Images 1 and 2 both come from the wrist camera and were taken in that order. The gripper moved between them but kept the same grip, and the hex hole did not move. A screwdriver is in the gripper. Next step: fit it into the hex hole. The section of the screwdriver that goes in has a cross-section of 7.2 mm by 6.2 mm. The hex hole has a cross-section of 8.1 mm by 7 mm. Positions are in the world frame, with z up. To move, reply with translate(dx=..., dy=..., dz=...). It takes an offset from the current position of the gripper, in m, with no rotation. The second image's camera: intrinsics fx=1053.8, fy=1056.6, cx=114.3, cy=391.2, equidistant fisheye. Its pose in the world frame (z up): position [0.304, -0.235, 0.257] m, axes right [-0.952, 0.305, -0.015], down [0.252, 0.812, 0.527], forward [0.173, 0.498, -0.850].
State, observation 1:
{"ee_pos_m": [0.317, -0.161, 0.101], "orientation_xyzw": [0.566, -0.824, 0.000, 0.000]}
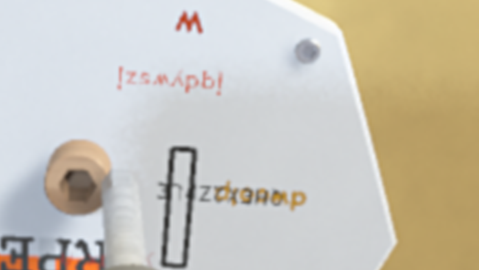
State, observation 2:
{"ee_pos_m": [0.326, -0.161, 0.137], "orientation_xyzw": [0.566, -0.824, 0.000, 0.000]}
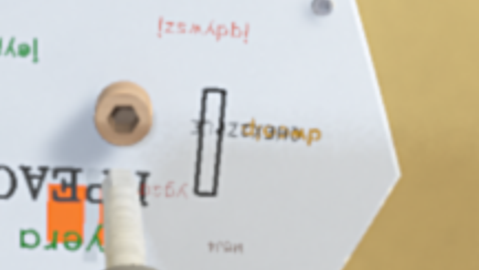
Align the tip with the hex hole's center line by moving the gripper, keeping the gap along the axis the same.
translate(dx=-0.001, dy=-0.002, dz=0.000)
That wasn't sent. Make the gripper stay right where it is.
translate(dx=0.000, dy=0.000, dz=0.000)
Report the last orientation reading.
[0.566, -0.824, 0.000, 0.000]
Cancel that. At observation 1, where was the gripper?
[0.317, -0.161, 0.101]
